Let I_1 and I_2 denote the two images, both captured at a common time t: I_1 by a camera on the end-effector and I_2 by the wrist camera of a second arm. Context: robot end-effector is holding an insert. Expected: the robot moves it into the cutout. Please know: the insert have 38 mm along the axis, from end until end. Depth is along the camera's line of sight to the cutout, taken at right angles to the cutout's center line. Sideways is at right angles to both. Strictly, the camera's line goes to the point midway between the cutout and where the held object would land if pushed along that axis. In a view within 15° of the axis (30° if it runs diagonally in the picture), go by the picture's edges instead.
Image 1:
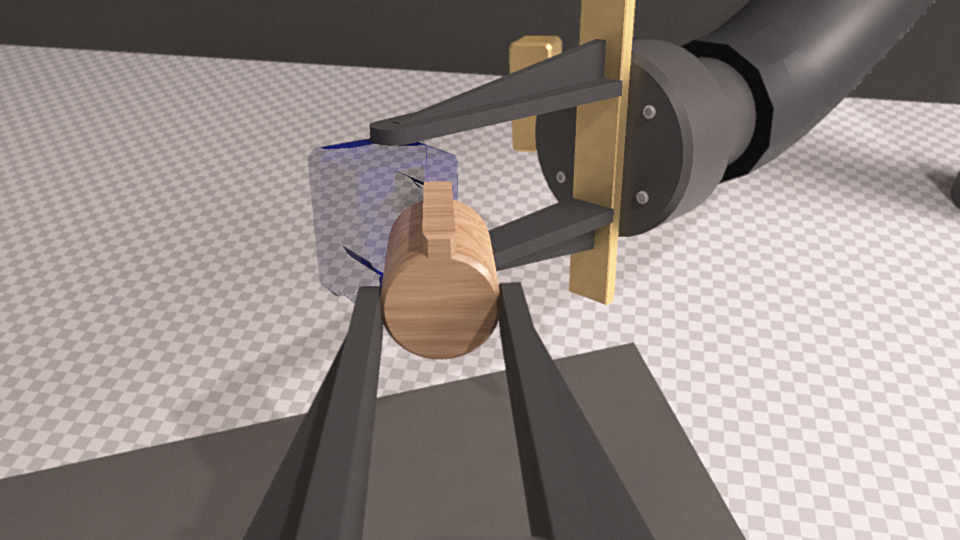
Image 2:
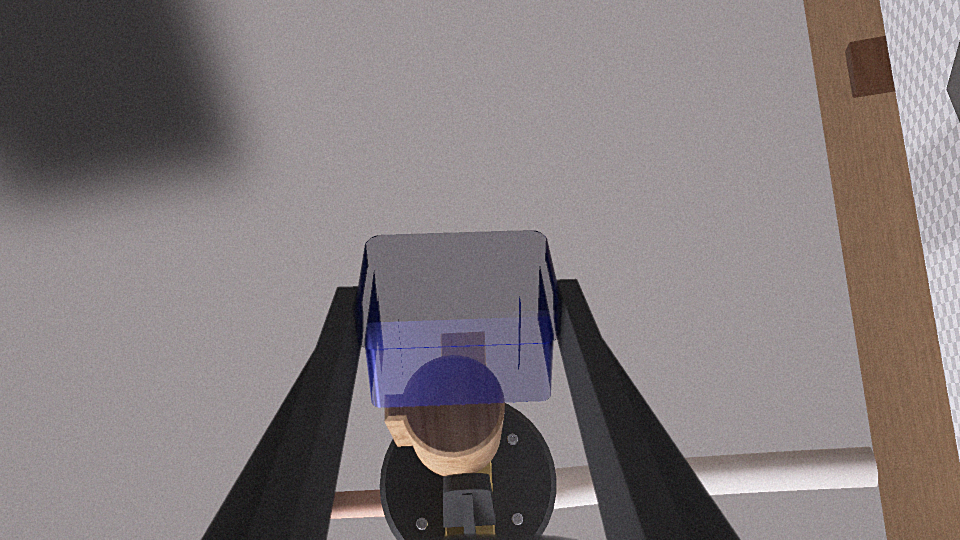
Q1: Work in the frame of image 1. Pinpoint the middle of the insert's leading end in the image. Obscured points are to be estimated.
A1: (439, 244)
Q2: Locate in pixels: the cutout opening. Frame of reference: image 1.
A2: (412, 234)
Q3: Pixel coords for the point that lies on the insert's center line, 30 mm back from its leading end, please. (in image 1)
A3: (440, 293)
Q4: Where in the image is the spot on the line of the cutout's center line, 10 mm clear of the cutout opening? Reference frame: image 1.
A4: (431, 244)
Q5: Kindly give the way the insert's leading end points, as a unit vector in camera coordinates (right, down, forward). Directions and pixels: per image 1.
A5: [-0.07, -0.41, 0.91]
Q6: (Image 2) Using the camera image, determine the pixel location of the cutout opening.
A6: (460, 359)
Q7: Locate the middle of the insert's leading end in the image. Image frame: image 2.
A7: (453, 403)
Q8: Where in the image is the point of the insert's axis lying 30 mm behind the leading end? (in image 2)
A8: (455, 427)
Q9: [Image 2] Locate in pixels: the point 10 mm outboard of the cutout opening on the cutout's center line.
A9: (461, 389)
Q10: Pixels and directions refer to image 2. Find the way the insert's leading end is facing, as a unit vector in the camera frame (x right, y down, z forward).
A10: [0.01, -0.39, -0.92]
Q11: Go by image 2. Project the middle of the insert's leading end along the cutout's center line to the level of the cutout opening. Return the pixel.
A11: (450, 355)
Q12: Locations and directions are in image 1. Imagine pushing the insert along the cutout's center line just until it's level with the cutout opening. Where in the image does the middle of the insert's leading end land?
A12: (406, 227)
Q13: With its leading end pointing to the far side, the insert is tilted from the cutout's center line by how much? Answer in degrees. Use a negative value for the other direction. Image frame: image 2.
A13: -34
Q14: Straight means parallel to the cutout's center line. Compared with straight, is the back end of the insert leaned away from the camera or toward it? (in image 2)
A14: Away from the camera
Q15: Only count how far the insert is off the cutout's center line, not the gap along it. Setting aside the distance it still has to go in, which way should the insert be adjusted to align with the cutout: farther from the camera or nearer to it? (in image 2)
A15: Nearer
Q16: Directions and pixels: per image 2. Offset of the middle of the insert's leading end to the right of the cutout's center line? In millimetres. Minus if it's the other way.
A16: -2
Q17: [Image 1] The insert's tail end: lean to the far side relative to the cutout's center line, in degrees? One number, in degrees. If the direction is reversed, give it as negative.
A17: -28
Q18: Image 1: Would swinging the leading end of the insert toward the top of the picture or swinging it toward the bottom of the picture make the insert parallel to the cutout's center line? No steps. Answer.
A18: down
